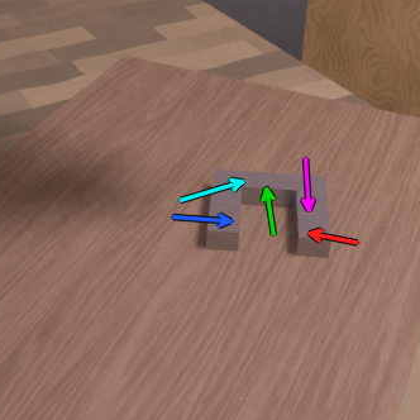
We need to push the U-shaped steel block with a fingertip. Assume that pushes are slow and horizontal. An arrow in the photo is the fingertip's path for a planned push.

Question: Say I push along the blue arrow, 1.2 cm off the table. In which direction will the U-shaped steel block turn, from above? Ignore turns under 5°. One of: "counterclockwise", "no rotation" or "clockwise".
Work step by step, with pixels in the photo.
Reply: The push goes from [173, 217] to [230, 221].
In the photo, it goes mostly right.
The center of mass is at [268, 206].
The push's line passes below the center of mass.
Pushing right, below the center of mass, turns it counterclockwise.
Answer: counterclockwise
